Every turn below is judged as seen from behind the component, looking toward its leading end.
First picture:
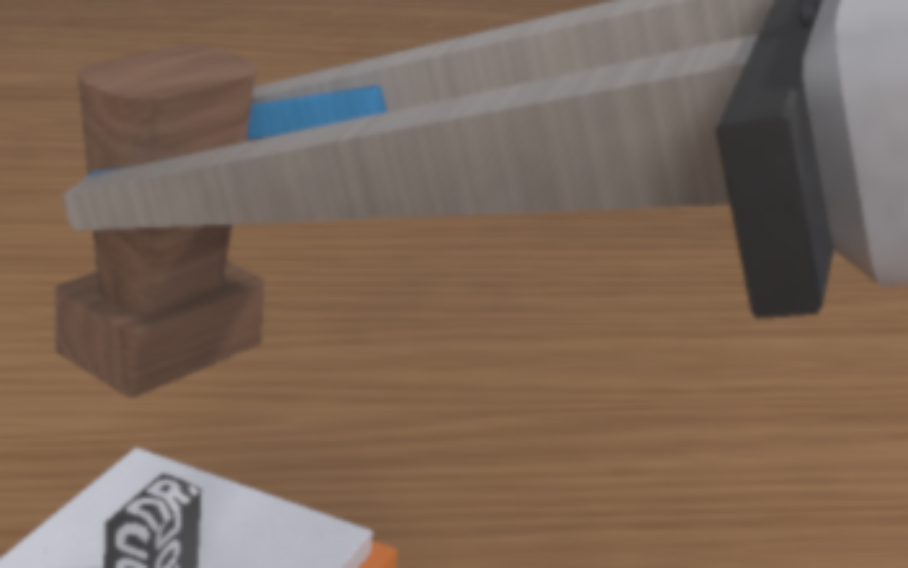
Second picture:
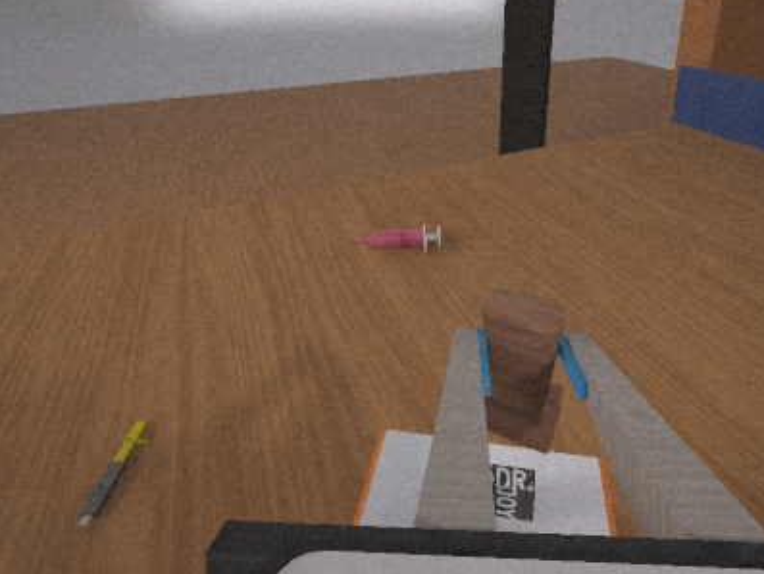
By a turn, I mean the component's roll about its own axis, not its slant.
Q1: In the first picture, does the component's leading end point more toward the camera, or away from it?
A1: away
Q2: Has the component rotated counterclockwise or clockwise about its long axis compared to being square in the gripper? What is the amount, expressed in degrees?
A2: 23 degrees clockwise
